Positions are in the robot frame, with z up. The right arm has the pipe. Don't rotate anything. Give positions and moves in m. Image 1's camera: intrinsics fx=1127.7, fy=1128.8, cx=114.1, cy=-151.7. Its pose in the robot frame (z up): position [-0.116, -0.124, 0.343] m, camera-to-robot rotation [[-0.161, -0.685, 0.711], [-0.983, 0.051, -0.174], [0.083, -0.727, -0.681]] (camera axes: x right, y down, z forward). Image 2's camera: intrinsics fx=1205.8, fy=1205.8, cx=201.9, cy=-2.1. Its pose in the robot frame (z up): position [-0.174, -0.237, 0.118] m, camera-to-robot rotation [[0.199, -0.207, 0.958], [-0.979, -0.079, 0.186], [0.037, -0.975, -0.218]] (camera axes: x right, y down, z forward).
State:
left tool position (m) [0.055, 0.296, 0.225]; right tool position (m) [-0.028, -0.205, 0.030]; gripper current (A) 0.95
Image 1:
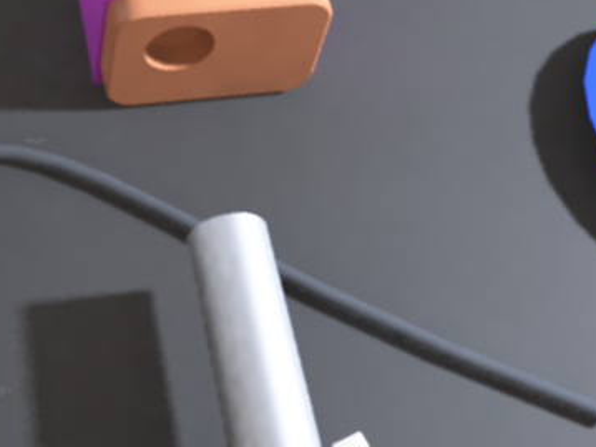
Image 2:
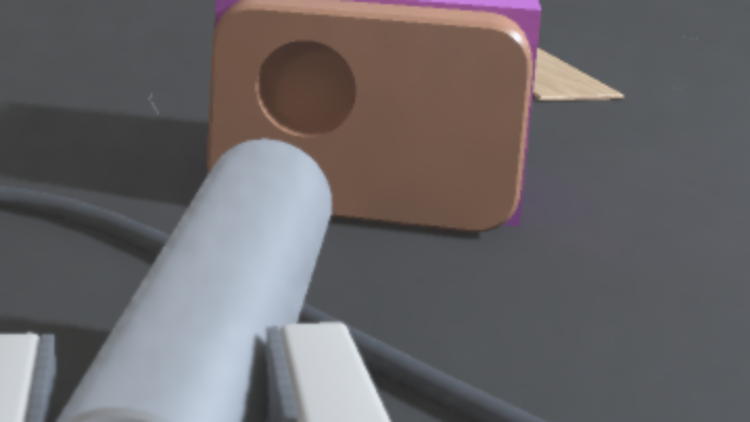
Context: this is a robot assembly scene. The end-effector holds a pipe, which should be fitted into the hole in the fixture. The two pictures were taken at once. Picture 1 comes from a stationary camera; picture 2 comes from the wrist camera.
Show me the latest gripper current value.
0.95 A
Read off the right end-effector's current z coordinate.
0.030 m
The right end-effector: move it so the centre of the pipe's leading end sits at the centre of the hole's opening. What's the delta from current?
[0.067, 0.001, 0.002]
